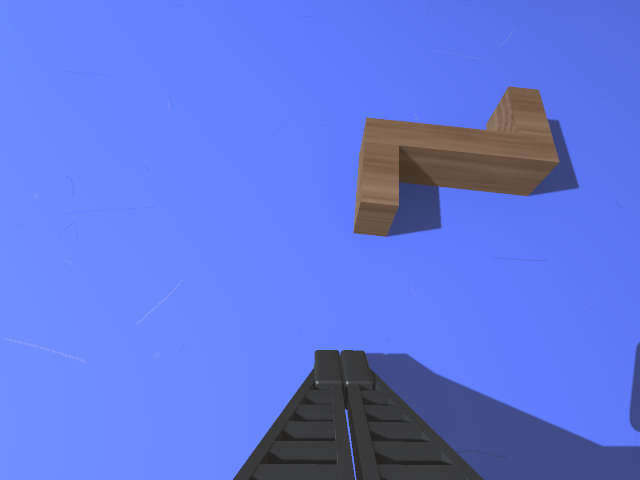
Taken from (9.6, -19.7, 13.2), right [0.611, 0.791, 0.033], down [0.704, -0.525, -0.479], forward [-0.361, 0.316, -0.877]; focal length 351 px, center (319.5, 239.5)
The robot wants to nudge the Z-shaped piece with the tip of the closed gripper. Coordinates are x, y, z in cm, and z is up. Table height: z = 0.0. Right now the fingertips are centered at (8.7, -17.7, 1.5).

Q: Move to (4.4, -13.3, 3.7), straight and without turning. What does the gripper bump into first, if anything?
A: Nothing

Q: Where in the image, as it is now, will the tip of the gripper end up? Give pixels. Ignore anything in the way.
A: (363, 169)

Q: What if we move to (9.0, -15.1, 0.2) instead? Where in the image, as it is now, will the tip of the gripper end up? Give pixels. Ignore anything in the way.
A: (395, 333)

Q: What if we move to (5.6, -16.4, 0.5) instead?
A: (313, 280)

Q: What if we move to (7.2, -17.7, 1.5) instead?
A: (312, 327)

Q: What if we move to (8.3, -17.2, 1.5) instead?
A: (343, 343)
